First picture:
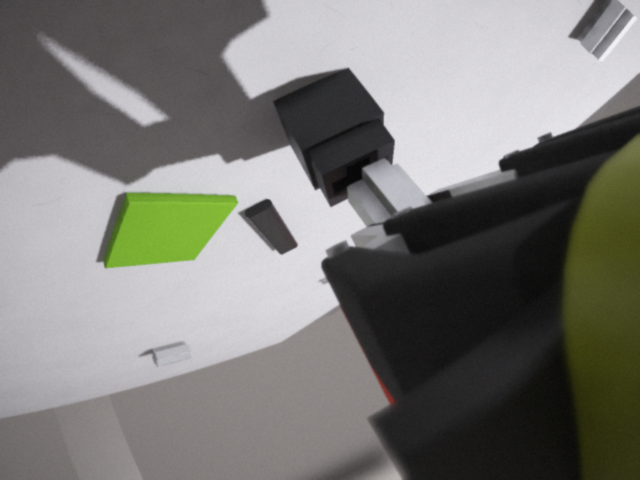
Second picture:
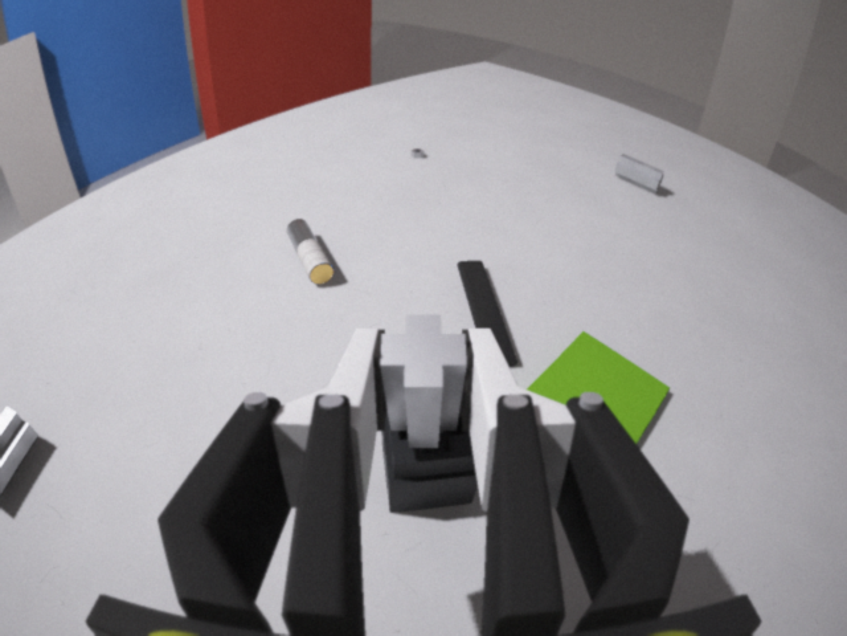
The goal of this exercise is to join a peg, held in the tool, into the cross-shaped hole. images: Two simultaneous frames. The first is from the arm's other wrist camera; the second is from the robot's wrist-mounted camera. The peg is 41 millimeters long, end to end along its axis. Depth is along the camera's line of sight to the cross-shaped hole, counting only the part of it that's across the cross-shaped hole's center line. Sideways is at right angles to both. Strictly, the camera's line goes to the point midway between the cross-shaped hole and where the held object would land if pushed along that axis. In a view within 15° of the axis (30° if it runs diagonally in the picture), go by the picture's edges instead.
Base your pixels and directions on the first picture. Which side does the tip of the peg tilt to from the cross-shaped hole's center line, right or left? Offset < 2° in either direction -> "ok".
left
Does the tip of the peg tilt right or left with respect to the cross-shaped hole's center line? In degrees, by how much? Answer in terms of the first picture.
left, 6.3°
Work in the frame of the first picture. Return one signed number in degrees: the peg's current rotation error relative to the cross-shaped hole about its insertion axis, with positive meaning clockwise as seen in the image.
7.9
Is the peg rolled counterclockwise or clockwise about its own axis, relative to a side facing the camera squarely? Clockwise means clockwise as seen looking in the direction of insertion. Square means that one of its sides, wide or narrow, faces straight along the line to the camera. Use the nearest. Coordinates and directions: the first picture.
clockwise
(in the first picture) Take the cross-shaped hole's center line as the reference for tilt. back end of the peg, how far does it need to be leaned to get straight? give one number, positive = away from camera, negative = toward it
+8.2°
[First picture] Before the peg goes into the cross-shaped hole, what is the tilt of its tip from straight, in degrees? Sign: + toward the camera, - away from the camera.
-8.2°
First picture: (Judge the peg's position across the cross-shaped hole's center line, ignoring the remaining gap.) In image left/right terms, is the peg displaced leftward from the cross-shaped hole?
No
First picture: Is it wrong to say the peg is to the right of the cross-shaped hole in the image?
No
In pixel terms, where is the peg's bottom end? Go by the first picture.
[372, 182]
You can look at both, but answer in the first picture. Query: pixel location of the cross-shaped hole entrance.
[360, 176]
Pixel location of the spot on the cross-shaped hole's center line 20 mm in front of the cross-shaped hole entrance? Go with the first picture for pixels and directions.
[388, 223]
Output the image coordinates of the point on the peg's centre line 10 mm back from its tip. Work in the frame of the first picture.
[388, 202]
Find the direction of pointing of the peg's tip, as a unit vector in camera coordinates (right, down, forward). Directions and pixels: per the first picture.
[-0.47, -0.75, 0.47]
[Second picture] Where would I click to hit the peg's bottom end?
[423, 417]
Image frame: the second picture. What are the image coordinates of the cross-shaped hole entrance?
[431, 423]
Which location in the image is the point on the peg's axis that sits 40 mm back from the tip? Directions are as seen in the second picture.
[423, 351]
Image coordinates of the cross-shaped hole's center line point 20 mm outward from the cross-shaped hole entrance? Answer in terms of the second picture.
[435, 386]
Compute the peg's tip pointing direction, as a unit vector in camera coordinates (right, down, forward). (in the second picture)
[0.00, 0.59, 0.81]
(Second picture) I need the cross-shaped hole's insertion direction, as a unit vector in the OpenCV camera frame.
[-0.05, 0.72, 0.70]
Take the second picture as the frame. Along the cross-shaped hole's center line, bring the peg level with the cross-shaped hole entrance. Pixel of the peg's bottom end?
[422, 424]
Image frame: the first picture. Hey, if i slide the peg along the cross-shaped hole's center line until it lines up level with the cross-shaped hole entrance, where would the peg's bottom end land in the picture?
[367, 173]
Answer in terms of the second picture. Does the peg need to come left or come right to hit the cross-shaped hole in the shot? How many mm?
Right, 2.7 mm
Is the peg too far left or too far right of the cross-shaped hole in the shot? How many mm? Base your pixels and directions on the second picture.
Left, 2.7 mm
